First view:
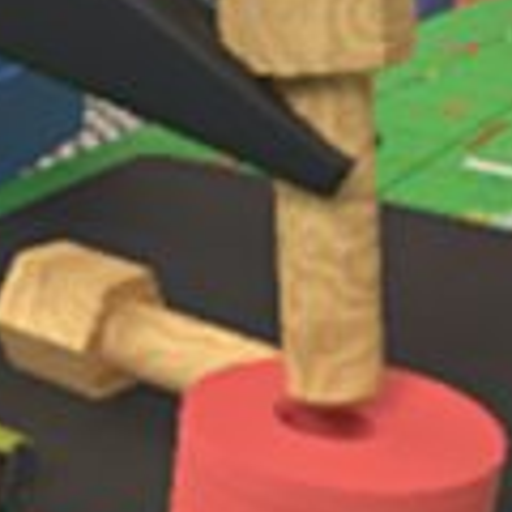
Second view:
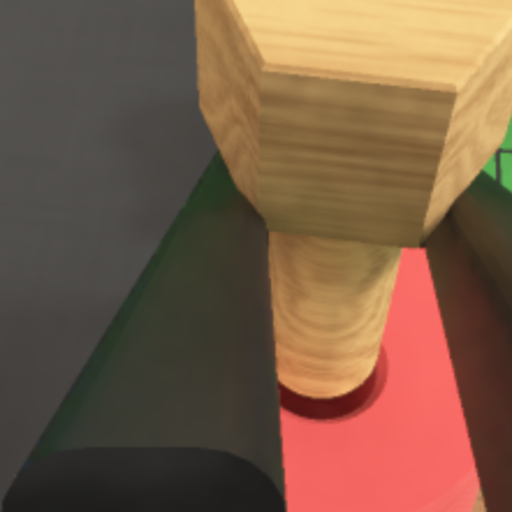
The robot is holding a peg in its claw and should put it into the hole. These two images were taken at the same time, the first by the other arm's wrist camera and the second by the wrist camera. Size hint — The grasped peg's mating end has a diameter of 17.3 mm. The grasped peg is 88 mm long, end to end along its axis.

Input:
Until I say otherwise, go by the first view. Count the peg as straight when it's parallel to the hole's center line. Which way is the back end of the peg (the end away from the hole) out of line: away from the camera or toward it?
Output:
Away from the camera

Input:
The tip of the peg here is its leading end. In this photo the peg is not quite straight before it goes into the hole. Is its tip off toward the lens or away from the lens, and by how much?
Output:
Toward the lens, 3°

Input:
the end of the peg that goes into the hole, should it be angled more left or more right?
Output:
left

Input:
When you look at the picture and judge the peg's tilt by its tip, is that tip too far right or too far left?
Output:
The tip is too far right.
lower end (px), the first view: (334, 395)
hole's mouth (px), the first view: (330, 416)
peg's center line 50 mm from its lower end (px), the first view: (323, 117)
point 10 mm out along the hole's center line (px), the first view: (338, 364)
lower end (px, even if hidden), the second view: (319, 347)
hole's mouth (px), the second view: (318, 362)
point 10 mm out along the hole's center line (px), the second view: (322, 324)
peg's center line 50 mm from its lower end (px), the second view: (343, 171)
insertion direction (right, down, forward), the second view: [-0.02, 0.69, 0.72]
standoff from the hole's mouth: 4.0 mm
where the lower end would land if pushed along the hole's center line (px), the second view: (317, 362)
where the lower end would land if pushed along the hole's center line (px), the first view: (331, 416)
